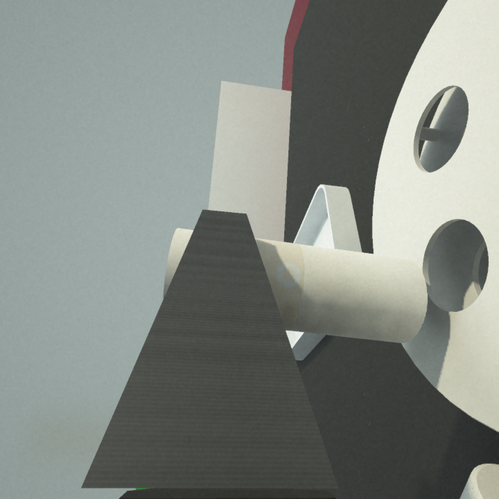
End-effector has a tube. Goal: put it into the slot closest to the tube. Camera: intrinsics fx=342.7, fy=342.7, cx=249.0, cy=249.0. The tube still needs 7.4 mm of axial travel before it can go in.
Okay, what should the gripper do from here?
Shift the tube 11.9 mm up in the image and 10.2 mm closer to the camera. Then guide it straight in.
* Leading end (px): (404, 300)
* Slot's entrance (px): (451, 265)
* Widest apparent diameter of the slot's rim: 93 px
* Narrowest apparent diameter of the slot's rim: 65 px
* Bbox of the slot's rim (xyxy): [422, 218, 488, 312]
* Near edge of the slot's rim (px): (488, 265)
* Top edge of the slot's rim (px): (454, 219)
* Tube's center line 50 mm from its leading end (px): (247, 281)
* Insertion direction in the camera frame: [0.99, 0.10, 0.11]
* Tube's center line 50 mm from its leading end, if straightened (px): (247, 287)
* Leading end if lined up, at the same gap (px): (427, 262)
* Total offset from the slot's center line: 15.6 mm
